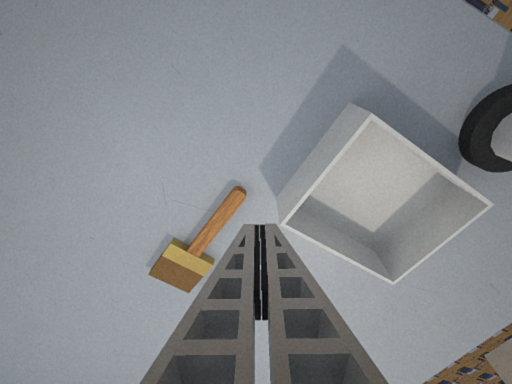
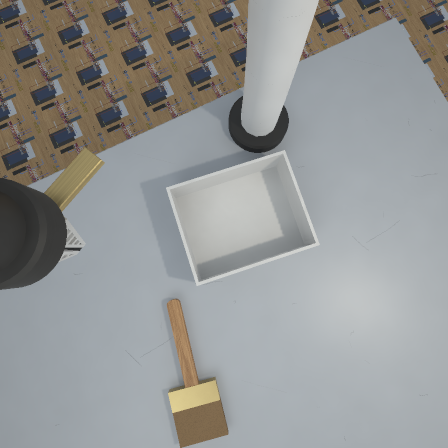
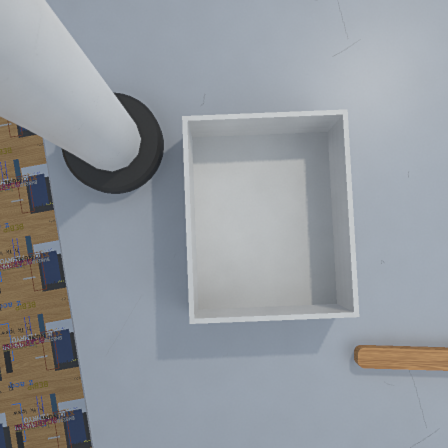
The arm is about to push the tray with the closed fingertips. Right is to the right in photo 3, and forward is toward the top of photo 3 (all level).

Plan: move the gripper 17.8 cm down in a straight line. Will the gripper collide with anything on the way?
No
